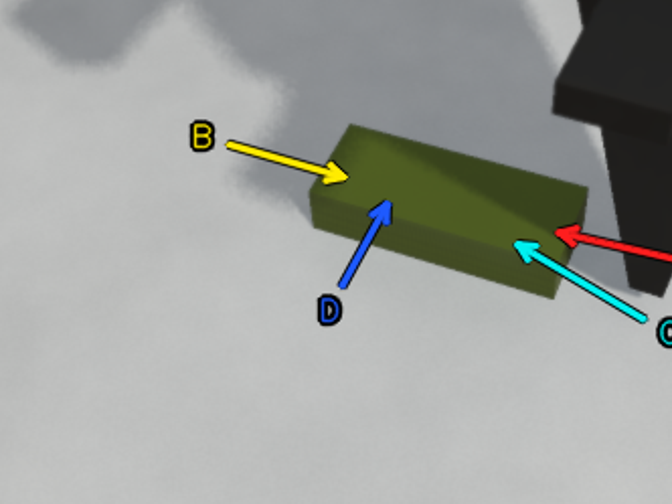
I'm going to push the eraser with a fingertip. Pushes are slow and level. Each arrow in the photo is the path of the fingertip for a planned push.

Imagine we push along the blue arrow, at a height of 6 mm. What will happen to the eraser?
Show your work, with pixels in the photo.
The push goes from (342, 285) to (387, 204).
In the photo, it goes mostly up.
The center of mass is at (447, 208).
The push's line passes left of the center of mass.
Pushing up, left of the center of mass, turns it clockwise.
Answer: It slides, and turns clockwise by about 25° (seen from above).
